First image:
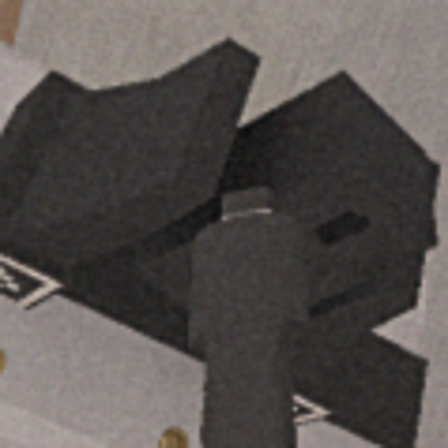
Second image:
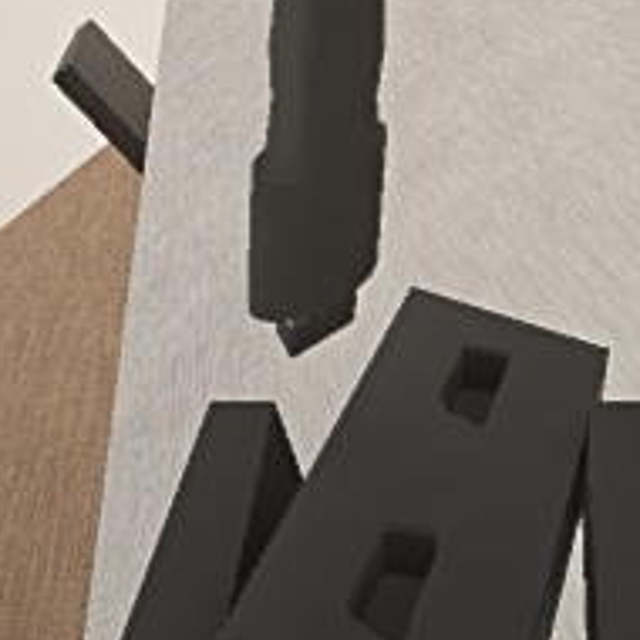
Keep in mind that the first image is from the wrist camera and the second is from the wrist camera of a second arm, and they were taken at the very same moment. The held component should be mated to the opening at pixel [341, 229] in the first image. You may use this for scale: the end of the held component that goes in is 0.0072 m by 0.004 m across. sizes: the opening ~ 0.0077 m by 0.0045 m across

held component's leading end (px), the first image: (249, 200)
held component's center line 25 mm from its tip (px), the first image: (249, 391)
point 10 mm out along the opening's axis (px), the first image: (343, 296)
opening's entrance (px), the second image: (475, 381)
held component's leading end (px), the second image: (312, 327)
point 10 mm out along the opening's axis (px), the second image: (482, 298)
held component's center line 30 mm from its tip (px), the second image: (328, 38)
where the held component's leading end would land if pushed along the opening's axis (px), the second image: (312, 355)
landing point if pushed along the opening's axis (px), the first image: (250, 177)

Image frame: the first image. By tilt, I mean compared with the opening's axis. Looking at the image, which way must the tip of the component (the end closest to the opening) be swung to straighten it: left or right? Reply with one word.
right

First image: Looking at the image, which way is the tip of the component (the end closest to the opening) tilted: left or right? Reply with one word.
left

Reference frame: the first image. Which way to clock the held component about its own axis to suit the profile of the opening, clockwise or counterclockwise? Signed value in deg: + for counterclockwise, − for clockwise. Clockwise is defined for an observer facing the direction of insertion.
27

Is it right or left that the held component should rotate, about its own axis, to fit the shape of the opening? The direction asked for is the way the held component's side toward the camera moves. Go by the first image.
left

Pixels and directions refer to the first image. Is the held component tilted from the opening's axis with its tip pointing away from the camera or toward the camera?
away

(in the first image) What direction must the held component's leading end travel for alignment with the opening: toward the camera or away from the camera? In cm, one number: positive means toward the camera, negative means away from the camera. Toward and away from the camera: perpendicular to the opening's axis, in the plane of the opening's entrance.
-1.0

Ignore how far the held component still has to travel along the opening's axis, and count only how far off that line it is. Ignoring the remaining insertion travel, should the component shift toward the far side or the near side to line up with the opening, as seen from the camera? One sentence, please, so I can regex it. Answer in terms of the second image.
It should shift toward the near side.

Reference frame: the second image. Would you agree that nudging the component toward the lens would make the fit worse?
No
